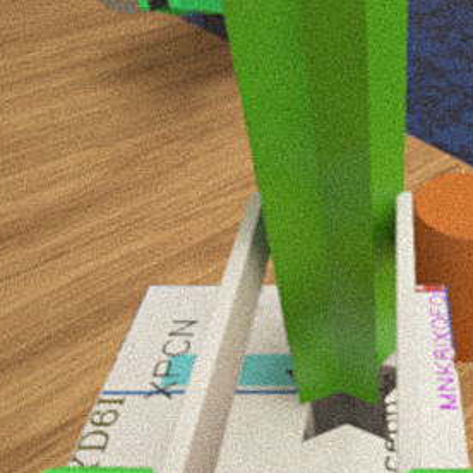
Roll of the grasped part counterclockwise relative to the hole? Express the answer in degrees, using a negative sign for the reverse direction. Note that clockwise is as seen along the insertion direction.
-1
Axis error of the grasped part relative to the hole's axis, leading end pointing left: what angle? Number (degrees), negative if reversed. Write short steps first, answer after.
Leading end at (343, 362)
50 mm back along its center line: (329, 216)
If it were straight, that would be at (334, 215)
The difference has a component of 4.5 px left
At about 4.84 px/mm, that's 4.5 / 4.84 = 0.9 mm
Its top leans asin(0.9 / 50) = 1° that way, so its leading end points right
Answer: -1
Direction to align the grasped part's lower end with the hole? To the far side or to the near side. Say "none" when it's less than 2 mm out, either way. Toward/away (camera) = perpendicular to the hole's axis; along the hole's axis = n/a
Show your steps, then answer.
Leading end at (343, 362), hole at (348, 388)
Gap along the axis ≈ 2.6 mm
Pushed straight in, it lands at (343, 368)
Its miss has a component of 20.5 px to the far side
Scale that way ≈ 3.26 px/mm
Offset = 20.5 / 3.26 = 6.3 mm
Answer: Near side
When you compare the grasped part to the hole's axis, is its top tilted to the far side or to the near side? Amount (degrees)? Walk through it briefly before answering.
If it were straight, the grasped part would be seen about 36° from end-on
It's seen about 36° from end-on
Its top leans 36 - 36 = 0°
Answer: 0°
